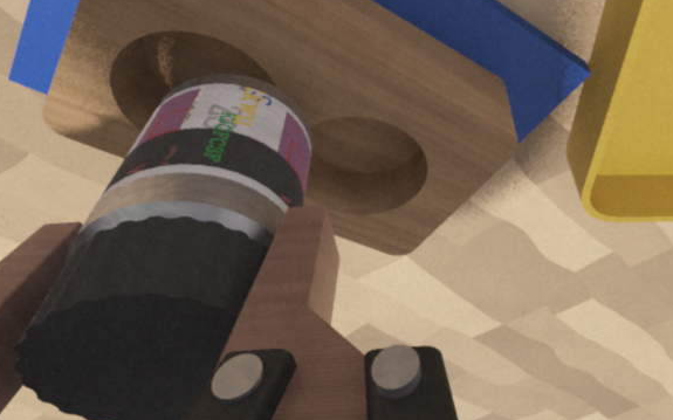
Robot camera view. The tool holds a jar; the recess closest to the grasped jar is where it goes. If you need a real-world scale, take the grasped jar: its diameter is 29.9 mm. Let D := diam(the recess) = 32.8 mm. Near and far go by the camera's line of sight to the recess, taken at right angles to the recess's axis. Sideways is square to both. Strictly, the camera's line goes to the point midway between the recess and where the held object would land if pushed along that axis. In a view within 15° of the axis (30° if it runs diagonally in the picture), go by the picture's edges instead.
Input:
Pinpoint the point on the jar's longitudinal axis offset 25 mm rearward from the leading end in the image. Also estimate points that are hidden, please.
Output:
[206, 218]
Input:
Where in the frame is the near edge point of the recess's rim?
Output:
[226, 42]
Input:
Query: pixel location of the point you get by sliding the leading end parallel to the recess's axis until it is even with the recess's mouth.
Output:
[243, 119]
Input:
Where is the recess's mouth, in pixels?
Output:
[199, 100]
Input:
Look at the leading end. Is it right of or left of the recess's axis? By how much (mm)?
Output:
Right, 9.1 mm
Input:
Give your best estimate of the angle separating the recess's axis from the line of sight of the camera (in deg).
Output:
43°
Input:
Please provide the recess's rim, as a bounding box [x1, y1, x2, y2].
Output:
[110, 31, 282, 157]
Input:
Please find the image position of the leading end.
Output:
[237, 132]
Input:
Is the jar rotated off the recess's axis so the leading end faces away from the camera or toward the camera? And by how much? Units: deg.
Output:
Away, 7°
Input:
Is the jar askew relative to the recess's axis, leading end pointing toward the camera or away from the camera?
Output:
Away
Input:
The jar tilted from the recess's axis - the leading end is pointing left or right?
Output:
Left
